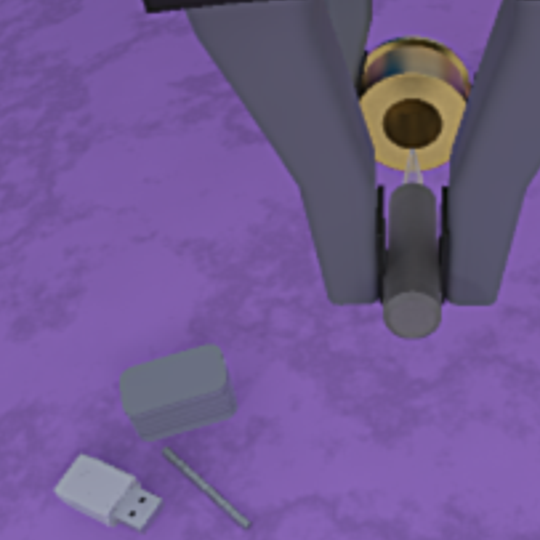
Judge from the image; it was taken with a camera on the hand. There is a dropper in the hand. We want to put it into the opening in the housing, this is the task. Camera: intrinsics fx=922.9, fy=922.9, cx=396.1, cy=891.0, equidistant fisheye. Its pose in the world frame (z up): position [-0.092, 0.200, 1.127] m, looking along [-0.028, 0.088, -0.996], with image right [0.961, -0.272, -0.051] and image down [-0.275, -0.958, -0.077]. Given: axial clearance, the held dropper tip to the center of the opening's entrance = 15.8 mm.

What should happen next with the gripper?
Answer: It's lined up and straight, so guide it straight in.

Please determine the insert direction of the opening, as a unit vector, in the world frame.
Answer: [0.25, 0.90, -0.35]

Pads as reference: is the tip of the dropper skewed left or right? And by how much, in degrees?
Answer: 0 deg

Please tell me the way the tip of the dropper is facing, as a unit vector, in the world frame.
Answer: [0.25, 0.91, -0.34]

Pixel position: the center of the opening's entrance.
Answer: (412, 124)

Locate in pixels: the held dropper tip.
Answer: (412, 151)

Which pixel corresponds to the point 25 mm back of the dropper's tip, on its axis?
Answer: (412, 193)

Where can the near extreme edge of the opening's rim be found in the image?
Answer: (412, 98)

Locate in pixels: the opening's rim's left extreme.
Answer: (382, 124)

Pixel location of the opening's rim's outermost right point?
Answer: (442, 124)

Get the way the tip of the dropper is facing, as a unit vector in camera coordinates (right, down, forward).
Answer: [0.01, -0.91, 0.41]

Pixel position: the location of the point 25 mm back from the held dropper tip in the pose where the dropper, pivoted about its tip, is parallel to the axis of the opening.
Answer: (412, 192)

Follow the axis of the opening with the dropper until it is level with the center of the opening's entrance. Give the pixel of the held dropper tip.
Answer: (412, 129)

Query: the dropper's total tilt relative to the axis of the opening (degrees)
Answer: 0
